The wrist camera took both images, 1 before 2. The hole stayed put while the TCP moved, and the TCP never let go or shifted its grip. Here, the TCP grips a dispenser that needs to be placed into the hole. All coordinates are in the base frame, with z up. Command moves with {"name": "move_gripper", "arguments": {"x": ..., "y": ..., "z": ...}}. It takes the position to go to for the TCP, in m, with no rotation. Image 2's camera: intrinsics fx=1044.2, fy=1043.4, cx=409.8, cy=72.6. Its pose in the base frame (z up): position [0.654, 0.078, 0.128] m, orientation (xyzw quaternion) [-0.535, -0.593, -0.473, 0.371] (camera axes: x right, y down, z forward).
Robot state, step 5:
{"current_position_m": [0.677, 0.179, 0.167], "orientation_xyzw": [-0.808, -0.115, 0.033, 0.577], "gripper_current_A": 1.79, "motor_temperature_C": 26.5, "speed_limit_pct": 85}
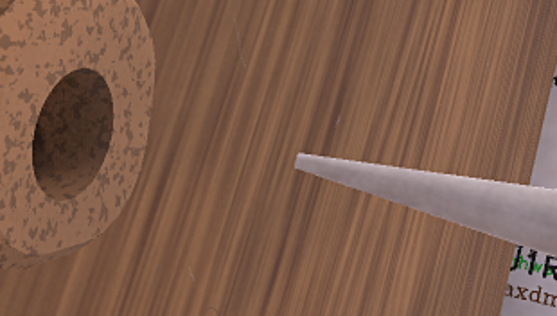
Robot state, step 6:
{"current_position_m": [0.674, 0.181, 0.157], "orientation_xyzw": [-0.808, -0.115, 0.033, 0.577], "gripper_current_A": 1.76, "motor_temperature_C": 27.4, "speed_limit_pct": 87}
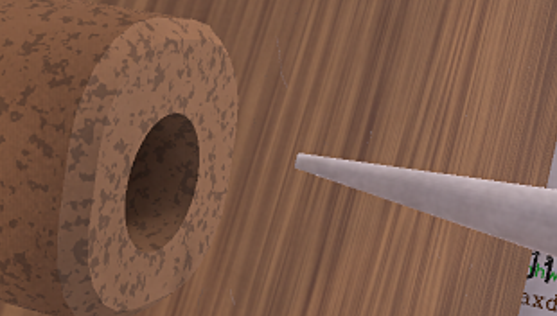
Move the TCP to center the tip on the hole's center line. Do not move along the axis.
{"name": "move_gripper", "arguments": {"x": 0.676, "y": 0.170, "z": 0.157}}
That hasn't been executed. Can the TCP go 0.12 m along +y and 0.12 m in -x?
{"name": "move_gripper", "arguments": {"x": 0.554, "y": 0.301, "z": 0.157}}
